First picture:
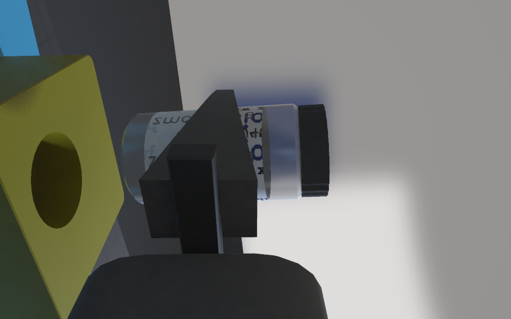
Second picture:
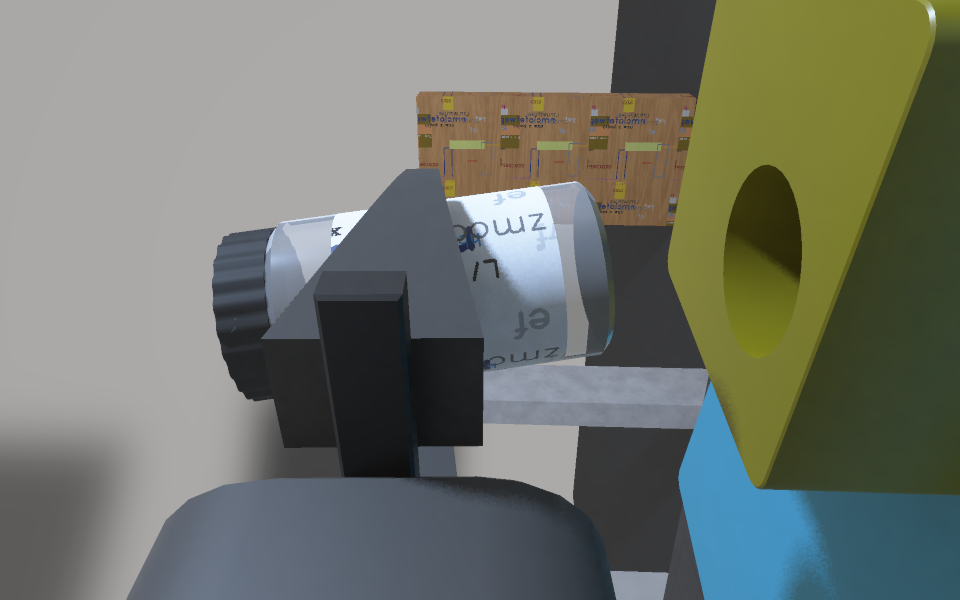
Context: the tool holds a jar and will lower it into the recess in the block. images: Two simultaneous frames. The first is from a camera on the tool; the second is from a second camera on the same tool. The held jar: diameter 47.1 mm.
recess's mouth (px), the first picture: (60, 179)
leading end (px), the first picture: (142, 158)
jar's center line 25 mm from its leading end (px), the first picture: (188, 156)
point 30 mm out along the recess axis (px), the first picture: (120, 177)
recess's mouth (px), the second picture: (756, 262)
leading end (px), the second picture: (592, 267)
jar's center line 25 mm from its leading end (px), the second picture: (501, 280)
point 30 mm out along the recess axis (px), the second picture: (638, 259)
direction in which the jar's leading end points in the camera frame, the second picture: [0.99, -0.14, 0.04]
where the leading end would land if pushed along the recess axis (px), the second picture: (742, 270)
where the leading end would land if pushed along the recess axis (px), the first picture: (62, 162)
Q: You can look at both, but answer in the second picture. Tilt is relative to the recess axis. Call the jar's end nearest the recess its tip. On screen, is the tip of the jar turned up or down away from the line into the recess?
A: up
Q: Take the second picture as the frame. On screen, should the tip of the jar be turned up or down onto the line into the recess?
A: down
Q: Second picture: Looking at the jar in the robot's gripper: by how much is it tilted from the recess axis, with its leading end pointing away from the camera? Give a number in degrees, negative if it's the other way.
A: 5
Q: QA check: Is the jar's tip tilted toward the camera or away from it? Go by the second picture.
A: The tip is tilted 5° away from the camera.
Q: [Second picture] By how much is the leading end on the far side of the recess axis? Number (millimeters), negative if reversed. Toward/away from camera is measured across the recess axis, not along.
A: 9.1
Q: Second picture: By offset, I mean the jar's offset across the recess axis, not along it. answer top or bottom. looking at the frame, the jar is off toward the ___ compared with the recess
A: bottom
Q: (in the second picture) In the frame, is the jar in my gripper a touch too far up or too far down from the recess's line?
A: down
